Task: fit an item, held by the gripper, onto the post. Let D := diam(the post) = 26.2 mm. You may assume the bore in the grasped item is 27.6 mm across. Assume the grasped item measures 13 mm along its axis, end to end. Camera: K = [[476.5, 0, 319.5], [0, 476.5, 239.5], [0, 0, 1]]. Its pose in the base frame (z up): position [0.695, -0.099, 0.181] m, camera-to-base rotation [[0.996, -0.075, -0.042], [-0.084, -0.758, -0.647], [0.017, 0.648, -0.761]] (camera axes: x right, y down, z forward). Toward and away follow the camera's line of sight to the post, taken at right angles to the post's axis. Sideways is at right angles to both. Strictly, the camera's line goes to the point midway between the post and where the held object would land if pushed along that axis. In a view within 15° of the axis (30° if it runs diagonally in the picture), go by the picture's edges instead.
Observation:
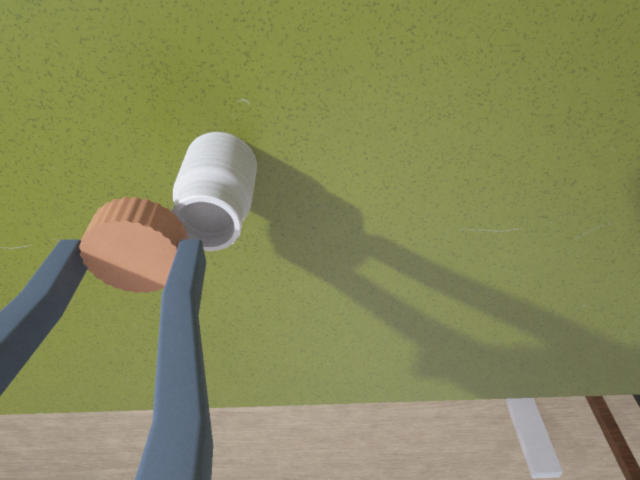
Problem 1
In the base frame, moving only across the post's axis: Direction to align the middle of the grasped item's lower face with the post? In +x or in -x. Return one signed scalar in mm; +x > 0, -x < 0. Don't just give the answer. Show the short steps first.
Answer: Move right ≈ 20.1 mm, along [0.87, -0.50, 0.00]
Move away from the camera ≈ -8.7 mm, along [-0.50, -0.87, 0.00]
x: 20.1 × 0.87 + -8.7 × -0.5 = 21.8 mm
=> 21.8
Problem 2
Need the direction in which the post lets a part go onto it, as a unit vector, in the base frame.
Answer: [0.00, 0.00, -1.00]
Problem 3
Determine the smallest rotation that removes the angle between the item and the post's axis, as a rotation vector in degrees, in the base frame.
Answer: [0, -1, 0]
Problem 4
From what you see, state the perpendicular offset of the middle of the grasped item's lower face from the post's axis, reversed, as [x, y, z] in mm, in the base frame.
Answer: [21.8, -2.4, 0.0]
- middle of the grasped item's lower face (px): (141, 234)
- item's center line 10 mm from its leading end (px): (133, 253)
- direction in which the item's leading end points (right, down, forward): [-0.04, -0.65, 0.76]
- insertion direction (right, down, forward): [-0.02, -0.65, 0.76]
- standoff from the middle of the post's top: 5.9 mm
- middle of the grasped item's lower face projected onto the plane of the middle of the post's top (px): (145, 224)
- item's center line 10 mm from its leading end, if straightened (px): (133, 253)
